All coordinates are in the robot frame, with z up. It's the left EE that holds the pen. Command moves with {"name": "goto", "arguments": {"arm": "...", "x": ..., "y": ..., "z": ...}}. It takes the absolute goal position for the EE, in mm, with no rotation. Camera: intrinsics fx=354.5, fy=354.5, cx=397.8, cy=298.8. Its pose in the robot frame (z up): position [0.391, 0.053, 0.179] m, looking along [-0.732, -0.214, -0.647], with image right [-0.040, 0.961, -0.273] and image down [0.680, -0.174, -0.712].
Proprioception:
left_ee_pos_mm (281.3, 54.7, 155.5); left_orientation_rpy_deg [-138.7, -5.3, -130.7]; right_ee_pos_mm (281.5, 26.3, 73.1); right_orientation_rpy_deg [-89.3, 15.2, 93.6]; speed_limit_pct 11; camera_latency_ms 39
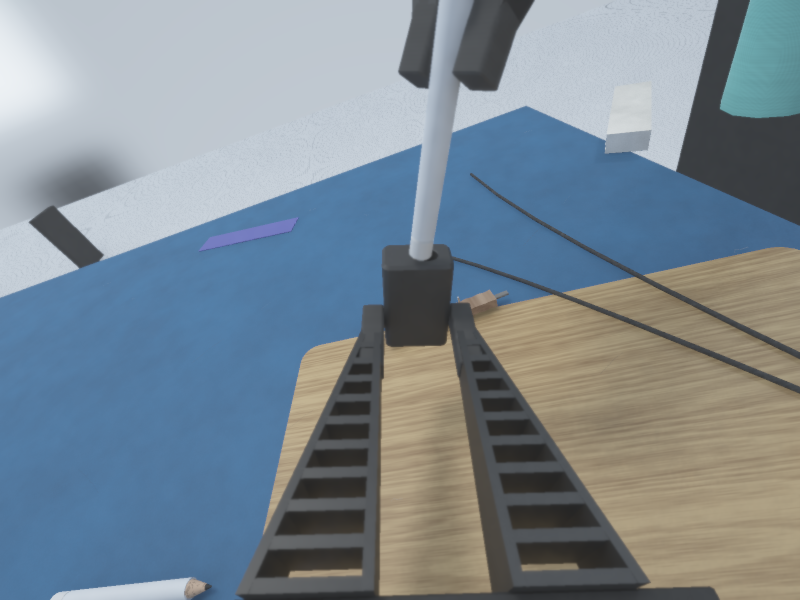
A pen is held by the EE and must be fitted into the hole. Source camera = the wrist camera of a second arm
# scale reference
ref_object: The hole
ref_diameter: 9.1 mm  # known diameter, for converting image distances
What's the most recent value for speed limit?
11%
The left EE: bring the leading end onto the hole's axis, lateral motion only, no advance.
{"name": "goto", "arguments": {"arm": "left", "x": 275.7, "y": 57.2, "z": 154.3}}
